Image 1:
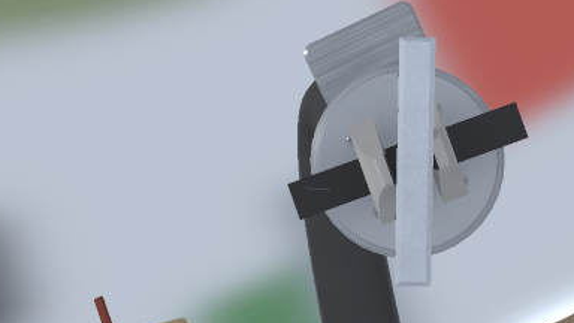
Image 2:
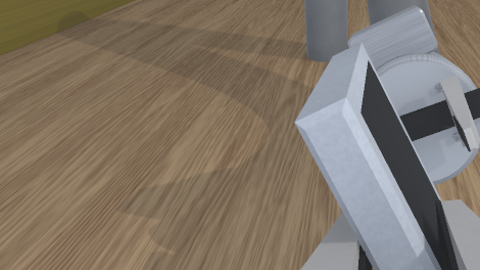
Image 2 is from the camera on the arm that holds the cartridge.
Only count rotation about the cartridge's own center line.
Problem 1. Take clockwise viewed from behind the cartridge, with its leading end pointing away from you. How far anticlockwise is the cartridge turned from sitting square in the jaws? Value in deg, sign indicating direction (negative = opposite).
21
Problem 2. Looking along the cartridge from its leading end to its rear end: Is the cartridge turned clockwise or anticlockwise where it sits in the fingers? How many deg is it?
21° clockwise
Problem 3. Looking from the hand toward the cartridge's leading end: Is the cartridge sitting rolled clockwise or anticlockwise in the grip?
anticlockwise
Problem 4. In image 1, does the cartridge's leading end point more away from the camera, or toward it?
toward
